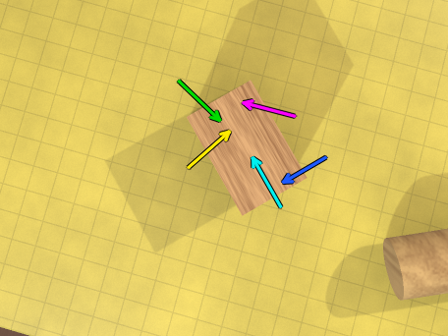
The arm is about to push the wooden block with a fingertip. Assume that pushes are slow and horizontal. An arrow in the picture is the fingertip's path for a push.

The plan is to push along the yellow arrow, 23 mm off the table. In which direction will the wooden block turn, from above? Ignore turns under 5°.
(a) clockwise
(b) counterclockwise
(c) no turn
a
